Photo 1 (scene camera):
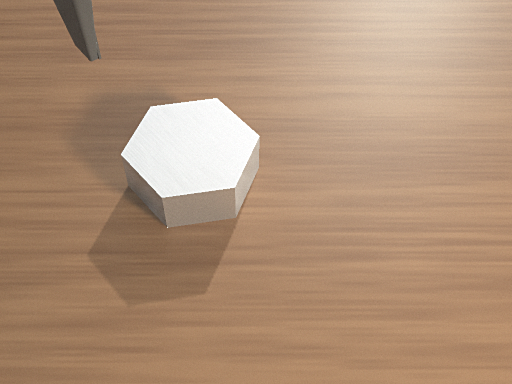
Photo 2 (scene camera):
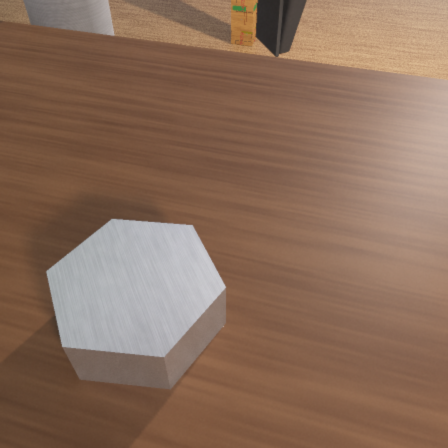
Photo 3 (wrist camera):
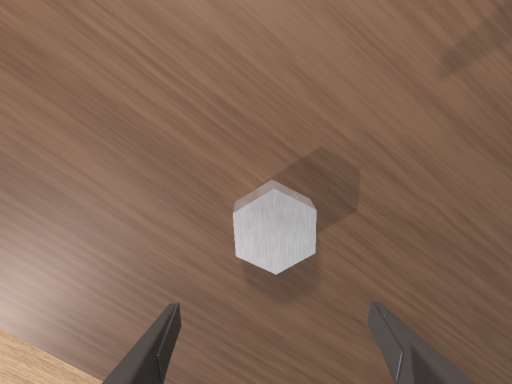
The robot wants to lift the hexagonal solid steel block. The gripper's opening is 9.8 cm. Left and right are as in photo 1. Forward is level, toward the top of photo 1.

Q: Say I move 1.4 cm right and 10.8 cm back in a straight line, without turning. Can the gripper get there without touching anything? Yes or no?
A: Yes
